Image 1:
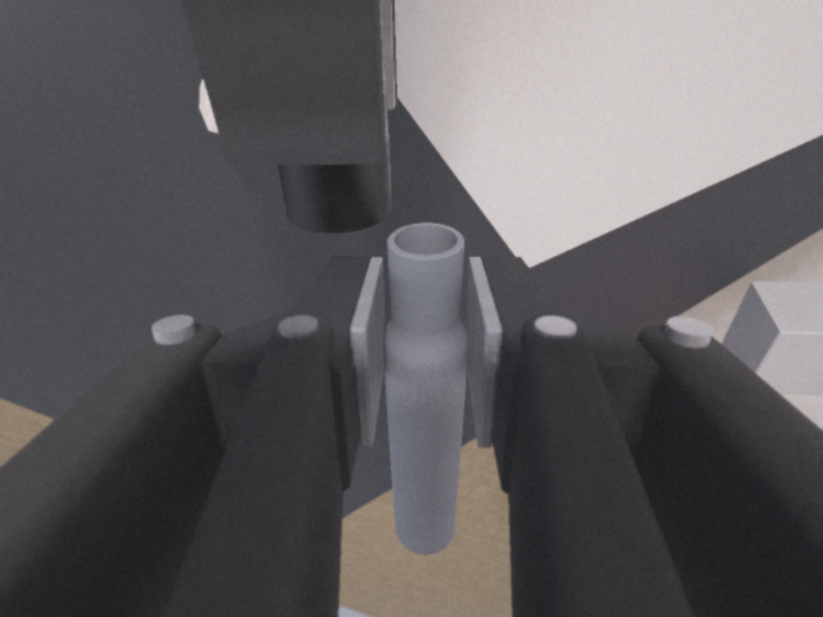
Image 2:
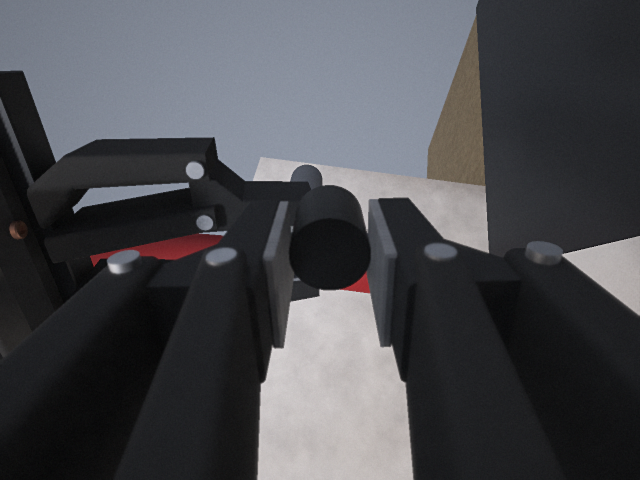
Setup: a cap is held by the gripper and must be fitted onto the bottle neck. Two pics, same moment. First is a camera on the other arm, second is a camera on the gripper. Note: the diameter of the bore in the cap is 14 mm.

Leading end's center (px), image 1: (340, 210)
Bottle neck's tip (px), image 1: (425, 239)
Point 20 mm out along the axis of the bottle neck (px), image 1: (426, 105)
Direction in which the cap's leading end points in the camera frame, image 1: [0.02, 0.81, 0.59]
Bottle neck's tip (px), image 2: (294, 264)
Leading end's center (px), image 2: (328, 216)
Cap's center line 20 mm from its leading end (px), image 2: (329, 250)
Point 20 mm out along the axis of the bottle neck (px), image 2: (287, 304)
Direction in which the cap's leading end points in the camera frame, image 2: [0.02, -0.45, 0.89]
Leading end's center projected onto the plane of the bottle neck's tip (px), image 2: (328, 216)
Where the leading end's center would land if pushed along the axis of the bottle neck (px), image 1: (340, 211)
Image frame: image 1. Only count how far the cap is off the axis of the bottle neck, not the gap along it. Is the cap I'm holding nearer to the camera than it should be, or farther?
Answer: It's farther than it should be.
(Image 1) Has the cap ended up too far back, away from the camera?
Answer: Yes
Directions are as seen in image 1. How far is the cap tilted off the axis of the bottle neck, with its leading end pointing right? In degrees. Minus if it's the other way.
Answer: 0.0
